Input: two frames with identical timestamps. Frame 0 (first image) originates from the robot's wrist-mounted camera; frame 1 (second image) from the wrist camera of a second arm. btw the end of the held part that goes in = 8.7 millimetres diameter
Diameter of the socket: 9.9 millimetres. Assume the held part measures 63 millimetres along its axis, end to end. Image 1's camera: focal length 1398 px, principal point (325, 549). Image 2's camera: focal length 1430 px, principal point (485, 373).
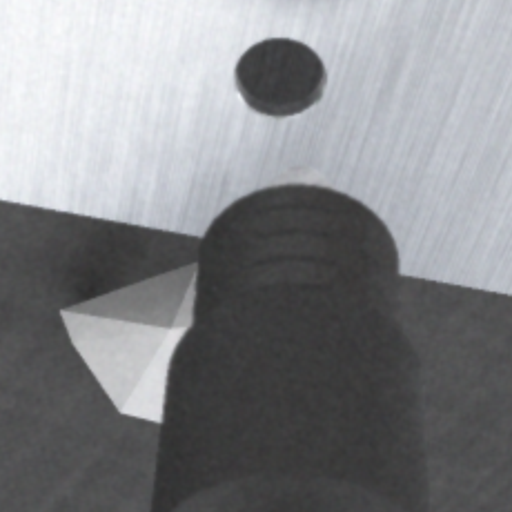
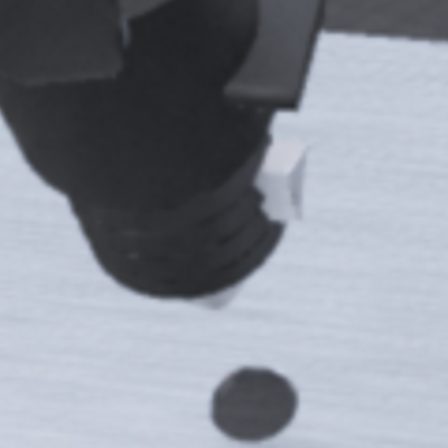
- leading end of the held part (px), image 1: (301, 185)
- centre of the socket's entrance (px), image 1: (280, 79)
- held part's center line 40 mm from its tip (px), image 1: (293, 474)
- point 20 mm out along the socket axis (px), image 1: (281, 194)
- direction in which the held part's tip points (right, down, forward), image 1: [0.01, -0.76, 0.65]
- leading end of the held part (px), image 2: (215, 290)
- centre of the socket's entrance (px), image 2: (253, 402)
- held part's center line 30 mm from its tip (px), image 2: (146, 100)
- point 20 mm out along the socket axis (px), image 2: (228, 304)
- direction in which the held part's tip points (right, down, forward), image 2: [0.03, 0.48, 0.88]
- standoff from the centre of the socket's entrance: 20.1 mm
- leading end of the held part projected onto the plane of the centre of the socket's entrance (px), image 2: (242, 389)
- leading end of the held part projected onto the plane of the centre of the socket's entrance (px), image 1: (297, 70)
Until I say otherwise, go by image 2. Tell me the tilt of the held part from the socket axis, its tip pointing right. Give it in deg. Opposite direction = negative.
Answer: 3
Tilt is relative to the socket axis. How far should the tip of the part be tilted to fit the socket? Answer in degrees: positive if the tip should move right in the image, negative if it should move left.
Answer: -3°
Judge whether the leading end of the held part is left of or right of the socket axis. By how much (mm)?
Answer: left, 0.8 mm
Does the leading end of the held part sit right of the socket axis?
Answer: no
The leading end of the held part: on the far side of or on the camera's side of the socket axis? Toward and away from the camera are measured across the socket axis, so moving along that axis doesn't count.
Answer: far side
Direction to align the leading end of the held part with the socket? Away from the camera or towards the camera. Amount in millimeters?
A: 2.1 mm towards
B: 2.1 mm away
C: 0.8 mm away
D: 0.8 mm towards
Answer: A
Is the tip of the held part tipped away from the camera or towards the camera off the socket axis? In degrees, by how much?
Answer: away, 1 degree
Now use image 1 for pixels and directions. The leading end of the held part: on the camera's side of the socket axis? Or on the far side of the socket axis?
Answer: camera's side
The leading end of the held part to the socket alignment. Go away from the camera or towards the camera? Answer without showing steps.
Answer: away
